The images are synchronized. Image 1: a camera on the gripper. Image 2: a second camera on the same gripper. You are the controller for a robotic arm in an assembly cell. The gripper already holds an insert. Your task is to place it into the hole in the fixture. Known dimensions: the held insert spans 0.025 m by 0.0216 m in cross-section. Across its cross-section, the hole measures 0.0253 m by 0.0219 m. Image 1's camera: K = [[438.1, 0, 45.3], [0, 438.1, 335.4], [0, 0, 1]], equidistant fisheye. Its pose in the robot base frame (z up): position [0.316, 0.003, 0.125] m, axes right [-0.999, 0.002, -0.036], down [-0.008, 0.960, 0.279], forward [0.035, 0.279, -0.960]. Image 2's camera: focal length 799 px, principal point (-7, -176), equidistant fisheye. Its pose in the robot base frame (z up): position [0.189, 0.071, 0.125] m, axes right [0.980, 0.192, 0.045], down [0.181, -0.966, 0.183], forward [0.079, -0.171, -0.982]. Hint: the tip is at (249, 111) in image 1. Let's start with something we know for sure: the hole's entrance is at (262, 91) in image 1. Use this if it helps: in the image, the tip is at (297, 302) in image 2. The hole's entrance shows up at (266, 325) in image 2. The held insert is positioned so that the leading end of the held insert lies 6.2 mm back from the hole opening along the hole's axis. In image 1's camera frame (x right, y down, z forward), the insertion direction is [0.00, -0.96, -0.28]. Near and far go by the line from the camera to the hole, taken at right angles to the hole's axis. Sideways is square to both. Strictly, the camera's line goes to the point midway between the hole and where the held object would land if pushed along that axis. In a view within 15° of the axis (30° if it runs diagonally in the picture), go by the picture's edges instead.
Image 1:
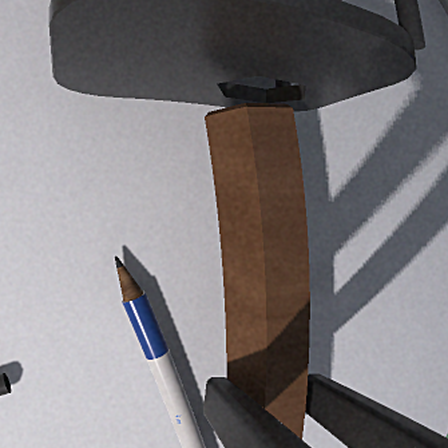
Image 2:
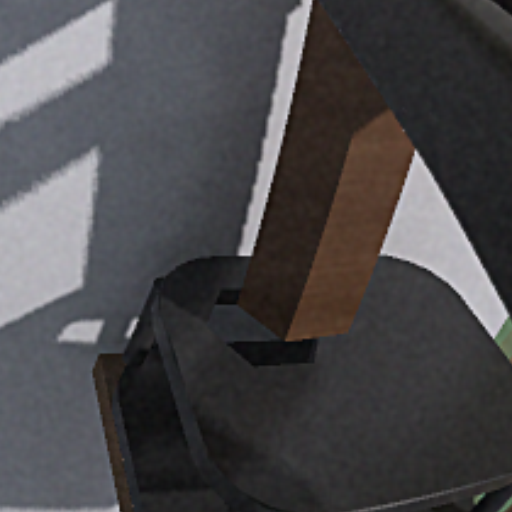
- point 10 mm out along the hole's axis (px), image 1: (264, 128)
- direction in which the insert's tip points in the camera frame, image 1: [-0.14, -0.96, -0.26]
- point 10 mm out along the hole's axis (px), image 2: (285, 288)
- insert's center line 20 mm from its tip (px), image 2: (324, 223)
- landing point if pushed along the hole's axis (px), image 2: (285, 325)
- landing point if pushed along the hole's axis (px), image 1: (248, 88)
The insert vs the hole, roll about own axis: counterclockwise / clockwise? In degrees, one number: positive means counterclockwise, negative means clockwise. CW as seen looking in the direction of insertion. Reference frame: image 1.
-2
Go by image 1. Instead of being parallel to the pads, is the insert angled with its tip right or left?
left
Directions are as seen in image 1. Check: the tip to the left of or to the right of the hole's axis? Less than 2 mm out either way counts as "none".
left
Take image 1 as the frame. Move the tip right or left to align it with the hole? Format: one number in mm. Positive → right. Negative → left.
3.7
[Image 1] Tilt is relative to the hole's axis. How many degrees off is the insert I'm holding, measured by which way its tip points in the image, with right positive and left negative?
-8°
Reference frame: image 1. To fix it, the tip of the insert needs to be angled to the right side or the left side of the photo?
It needs to be angled to the right side.
